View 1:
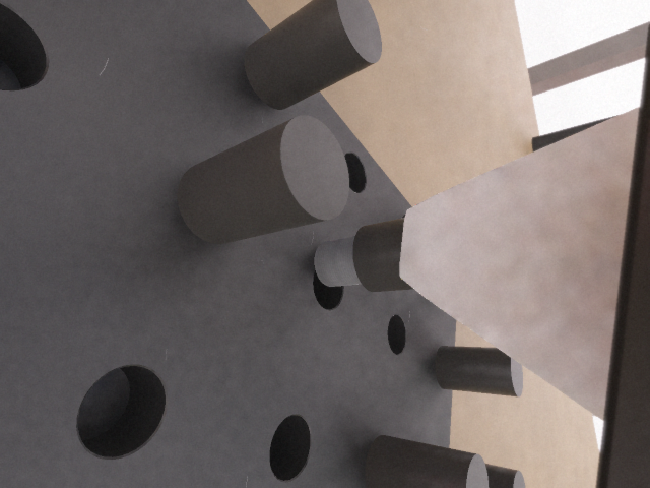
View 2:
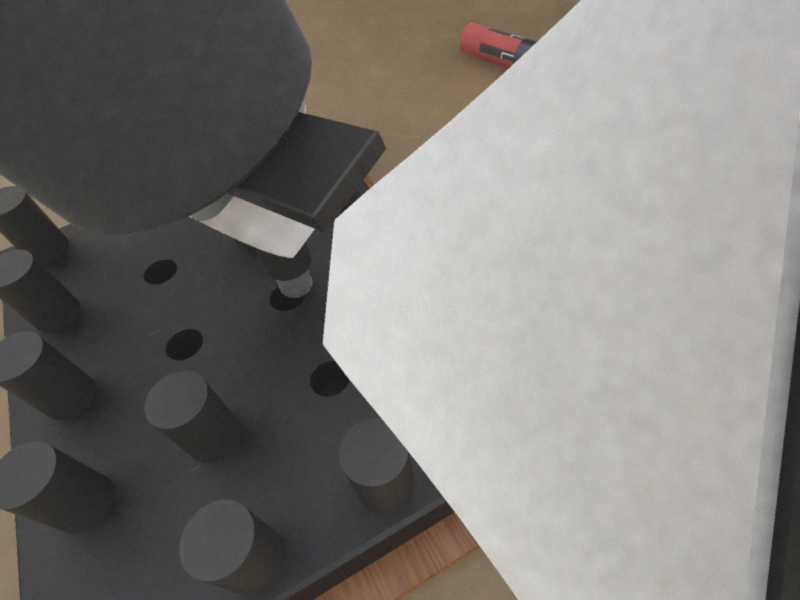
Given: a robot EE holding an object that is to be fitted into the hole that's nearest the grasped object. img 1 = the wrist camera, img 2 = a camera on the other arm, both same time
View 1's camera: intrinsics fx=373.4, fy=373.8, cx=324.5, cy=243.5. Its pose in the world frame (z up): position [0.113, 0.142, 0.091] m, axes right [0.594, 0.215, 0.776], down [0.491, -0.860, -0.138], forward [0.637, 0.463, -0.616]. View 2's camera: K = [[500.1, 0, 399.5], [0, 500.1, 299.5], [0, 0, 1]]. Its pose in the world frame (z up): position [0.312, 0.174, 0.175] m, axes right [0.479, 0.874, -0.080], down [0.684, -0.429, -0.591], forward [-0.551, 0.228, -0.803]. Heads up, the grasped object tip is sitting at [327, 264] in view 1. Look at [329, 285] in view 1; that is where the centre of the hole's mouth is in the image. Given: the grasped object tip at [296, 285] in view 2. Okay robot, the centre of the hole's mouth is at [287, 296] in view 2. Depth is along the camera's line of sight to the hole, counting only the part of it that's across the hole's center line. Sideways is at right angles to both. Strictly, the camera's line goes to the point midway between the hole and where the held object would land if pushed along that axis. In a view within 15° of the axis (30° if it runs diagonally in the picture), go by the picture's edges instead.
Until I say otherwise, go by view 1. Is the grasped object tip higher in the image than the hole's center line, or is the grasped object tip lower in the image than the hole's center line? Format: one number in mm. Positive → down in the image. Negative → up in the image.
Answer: -5.8
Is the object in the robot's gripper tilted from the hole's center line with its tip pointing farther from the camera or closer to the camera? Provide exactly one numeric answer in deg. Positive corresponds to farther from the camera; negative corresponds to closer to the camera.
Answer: -2
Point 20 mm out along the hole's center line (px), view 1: [393, 279]
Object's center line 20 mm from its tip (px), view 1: [392, 255]
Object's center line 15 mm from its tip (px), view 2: [287, 260]
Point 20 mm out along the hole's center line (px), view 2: [272, 262]
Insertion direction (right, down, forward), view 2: [0.08, 0.59, 0.80]
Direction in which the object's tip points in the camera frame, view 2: [0.06, 0.58, 0.81]
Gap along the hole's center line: 0.3 mm
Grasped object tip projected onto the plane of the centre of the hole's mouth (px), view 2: [296, 285]
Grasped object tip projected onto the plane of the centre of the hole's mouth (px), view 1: [327, 264]
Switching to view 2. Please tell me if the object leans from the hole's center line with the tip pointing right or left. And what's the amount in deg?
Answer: Left, 1°
